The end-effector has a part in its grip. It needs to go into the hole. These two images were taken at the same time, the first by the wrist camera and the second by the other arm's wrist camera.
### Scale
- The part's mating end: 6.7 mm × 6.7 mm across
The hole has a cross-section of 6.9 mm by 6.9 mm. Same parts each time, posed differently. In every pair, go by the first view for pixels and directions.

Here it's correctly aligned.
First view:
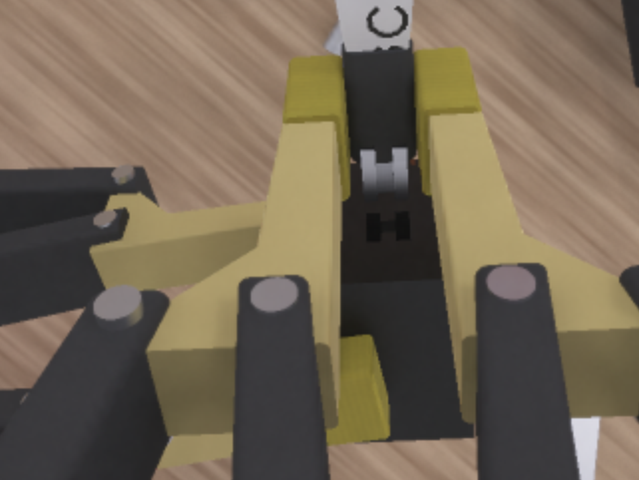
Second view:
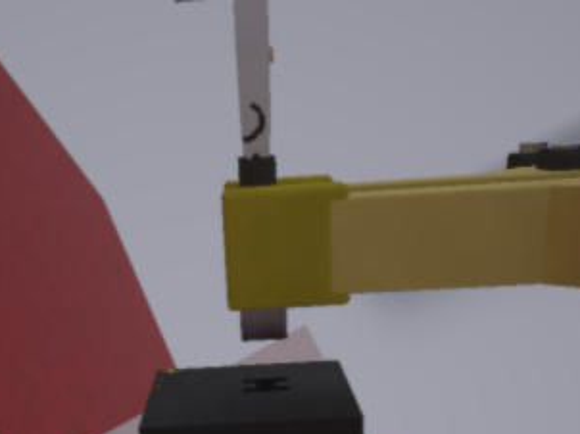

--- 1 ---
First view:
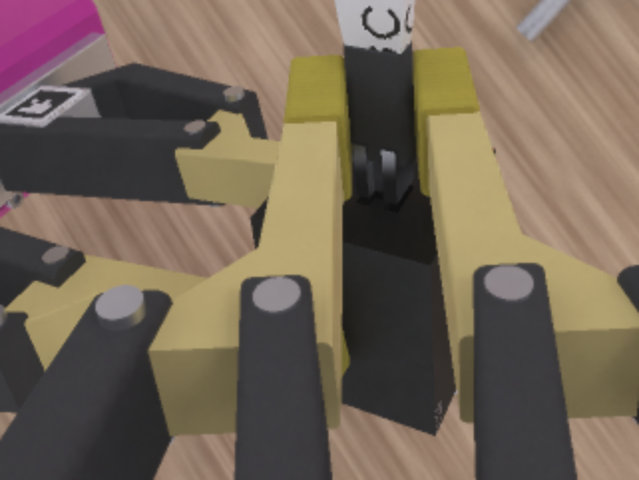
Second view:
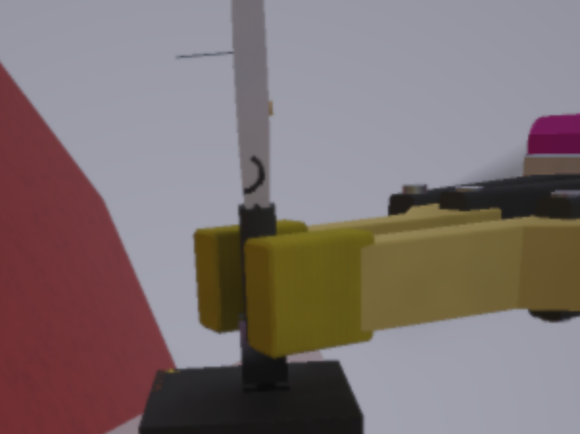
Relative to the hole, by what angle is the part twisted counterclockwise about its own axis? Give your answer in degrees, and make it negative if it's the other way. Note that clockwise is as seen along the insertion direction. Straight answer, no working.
0
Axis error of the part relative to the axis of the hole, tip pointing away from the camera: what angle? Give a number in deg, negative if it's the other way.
0
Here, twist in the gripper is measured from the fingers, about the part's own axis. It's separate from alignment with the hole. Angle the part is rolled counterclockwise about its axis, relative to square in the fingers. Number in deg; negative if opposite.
-25
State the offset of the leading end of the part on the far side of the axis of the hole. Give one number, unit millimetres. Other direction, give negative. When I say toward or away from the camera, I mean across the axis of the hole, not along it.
+0.1
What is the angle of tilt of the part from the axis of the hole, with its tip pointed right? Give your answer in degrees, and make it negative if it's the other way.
0
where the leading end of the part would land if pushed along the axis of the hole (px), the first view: (385, 194)
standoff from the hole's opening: 1.1 mm

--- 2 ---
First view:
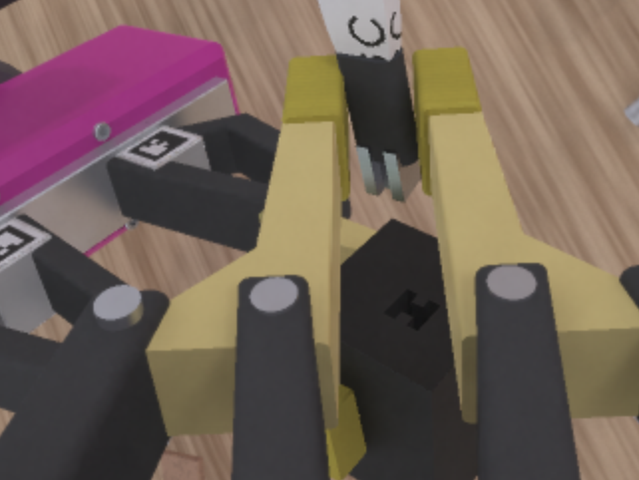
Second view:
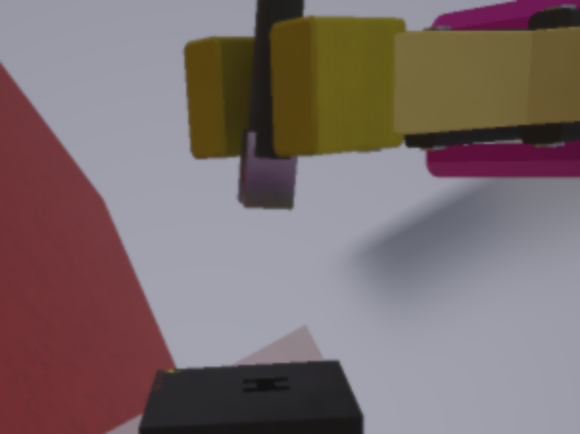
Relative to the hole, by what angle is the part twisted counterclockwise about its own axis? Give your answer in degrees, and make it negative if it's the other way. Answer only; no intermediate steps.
+8
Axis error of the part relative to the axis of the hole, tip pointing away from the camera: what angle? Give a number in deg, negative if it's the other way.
+4
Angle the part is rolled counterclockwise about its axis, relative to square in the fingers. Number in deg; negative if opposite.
-30
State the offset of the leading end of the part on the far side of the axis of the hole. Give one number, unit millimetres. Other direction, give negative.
+0.2
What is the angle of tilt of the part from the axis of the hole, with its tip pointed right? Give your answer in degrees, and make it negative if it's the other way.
+6
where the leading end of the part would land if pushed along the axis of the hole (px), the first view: (402, 308)
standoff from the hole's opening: 26.0 mm

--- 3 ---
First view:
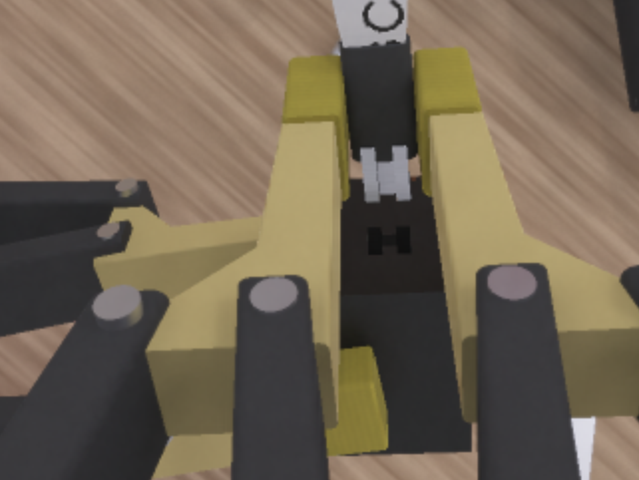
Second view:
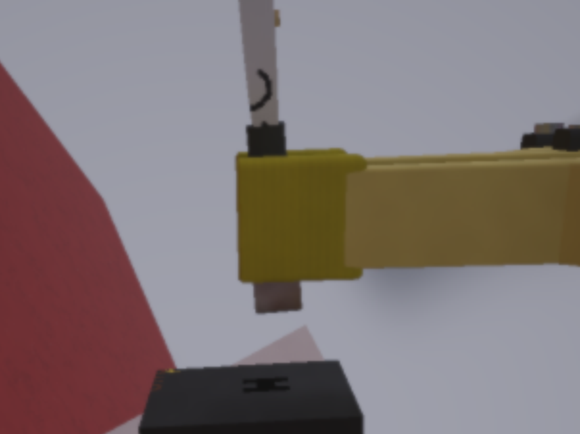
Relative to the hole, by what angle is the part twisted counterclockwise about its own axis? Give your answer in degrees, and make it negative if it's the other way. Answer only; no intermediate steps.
-2
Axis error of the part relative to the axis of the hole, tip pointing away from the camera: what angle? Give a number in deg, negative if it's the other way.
-2
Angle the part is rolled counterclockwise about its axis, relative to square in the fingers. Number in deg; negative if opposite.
-2
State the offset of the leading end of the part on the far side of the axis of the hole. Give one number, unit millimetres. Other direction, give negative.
-2.3
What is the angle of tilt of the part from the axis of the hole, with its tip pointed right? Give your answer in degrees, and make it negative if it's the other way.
+3
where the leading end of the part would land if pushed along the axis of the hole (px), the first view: (390, 249)
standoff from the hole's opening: 11.6 mm

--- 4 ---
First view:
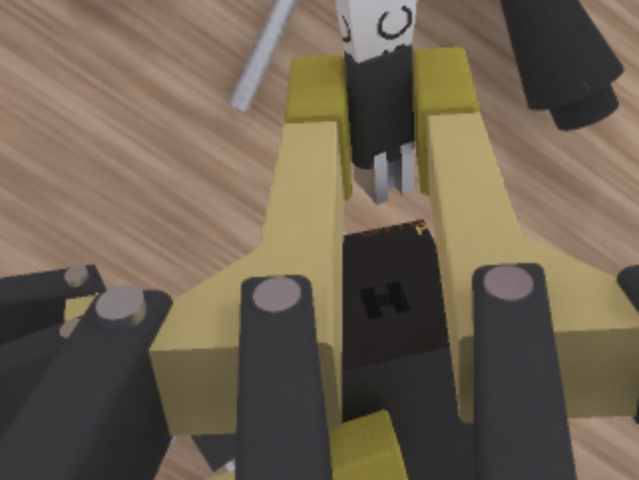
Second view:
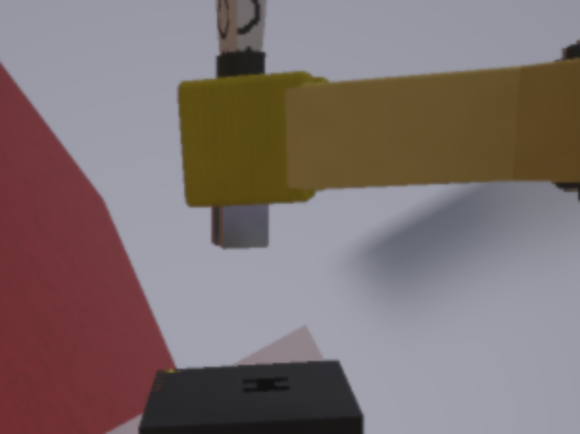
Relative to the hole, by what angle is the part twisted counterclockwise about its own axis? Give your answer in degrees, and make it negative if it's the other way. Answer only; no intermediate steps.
+16
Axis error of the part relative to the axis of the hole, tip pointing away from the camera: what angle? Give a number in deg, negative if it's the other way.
+3
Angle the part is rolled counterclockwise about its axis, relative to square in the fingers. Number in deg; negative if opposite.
+29
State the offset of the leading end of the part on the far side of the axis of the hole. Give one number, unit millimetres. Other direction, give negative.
+3.2
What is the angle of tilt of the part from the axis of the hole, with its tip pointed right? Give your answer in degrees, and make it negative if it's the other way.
-1
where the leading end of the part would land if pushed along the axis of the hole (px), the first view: (390, 285)
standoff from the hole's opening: 20.4 mm
